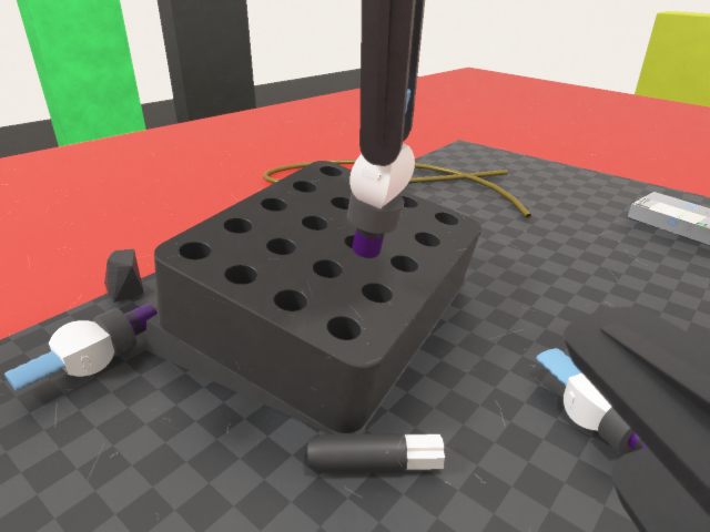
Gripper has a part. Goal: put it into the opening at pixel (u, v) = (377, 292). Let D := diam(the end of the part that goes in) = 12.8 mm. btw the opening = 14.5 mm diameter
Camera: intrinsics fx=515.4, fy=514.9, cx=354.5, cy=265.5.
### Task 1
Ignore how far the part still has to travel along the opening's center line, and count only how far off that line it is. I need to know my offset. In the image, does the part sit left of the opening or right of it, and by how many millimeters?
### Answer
Left of it, 9.3 mm
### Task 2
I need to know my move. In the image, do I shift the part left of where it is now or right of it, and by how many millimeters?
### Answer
Right of it, 9.3 mm
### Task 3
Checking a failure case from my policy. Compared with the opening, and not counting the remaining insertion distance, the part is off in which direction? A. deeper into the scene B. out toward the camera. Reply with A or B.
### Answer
A
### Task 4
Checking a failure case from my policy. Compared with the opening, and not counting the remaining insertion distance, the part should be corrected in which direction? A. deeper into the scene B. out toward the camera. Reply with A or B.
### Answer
B
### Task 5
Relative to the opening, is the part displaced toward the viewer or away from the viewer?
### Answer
Away from the viewer
